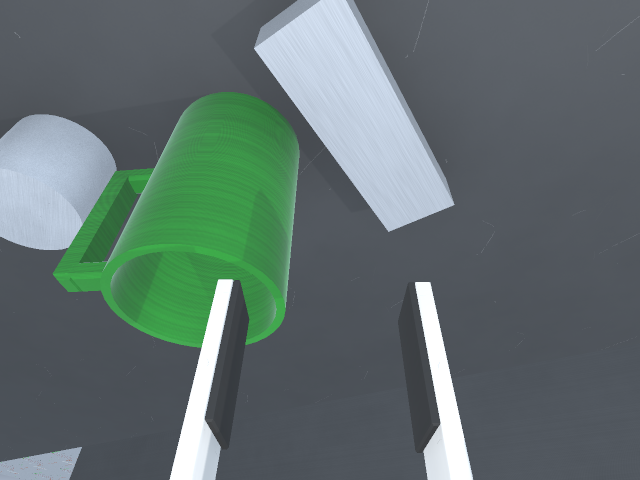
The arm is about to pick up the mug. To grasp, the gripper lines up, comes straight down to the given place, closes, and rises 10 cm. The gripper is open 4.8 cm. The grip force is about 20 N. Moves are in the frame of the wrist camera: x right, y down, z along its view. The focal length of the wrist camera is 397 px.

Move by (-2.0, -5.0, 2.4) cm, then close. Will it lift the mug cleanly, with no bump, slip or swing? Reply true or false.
false
